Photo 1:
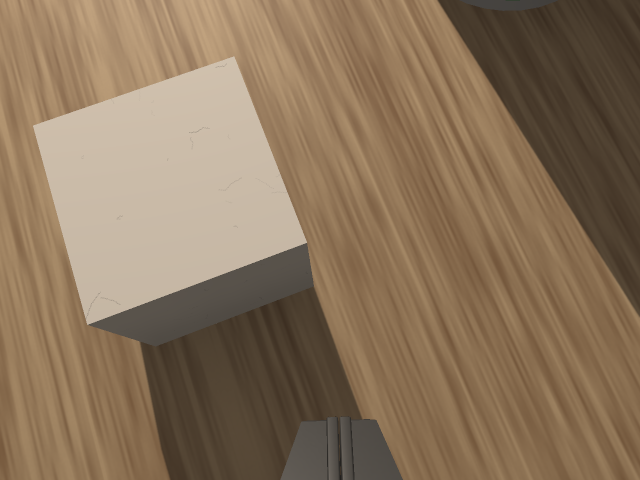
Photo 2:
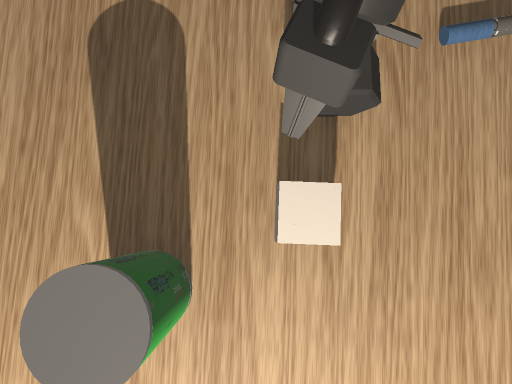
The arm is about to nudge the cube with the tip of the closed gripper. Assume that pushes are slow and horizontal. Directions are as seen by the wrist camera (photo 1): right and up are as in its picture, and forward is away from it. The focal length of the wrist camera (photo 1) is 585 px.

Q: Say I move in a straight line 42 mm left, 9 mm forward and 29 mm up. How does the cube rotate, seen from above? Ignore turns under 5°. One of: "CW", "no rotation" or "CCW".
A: CW

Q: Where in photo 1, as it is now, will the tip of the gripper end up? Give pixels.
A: (134, 281)

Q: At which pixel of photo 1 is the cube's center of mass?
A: (191, 215)

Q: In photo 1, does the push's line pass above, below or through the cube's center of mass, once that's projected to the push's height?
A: Below it
